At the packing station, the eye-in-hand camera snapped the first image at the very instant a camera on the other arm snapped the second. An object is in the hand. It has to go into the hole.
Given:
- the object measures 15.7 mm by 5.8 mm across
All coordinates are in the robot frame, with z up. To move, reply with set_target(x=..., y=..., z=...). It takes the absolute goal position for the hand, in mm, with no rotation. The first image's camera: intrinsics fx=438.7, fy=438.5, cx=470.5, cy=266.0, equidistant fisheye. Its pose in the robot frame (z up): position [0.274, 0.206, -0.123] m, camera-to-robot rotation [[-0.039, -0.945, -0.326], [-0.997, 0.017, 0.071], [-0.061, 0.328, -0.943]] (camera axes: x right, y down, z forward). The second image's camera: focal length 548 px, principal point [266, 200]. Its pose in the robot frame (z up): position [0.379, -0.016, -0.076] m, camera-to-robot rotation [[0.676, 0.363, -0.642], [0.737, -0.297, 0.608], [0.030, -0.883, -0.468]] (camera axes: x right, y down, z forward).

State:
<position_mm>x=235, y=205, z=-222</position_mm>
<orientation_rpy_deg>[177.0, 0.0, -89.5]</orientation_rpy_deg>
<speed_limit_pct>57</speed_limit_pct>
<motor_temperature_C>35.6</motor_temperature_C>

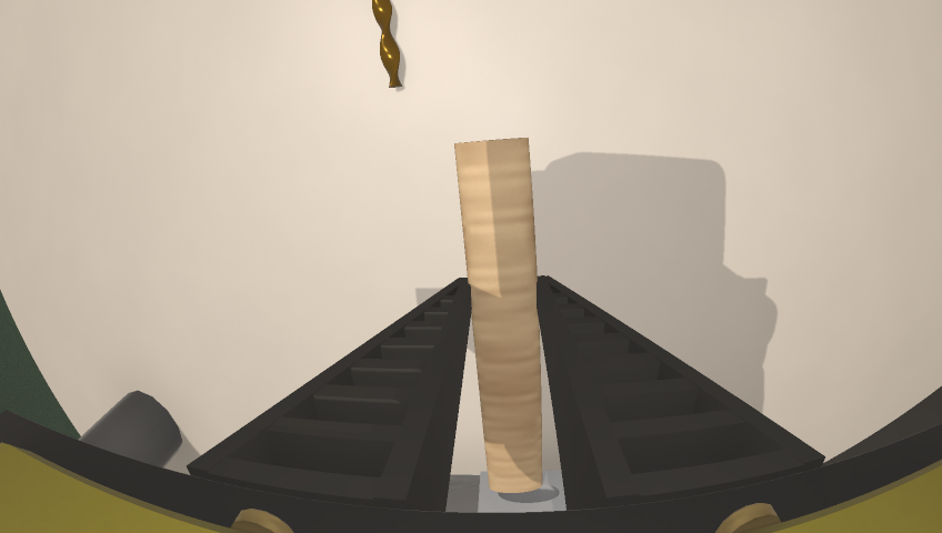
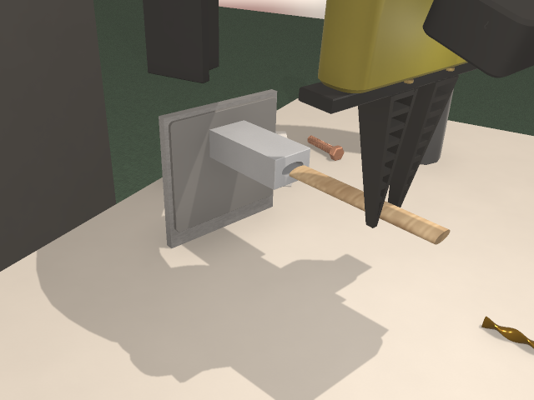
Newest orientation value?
[177.0, 0.0, -89.5]

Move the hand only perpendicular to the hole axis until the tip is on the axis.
set_target(x=235, y=201, z=-220)
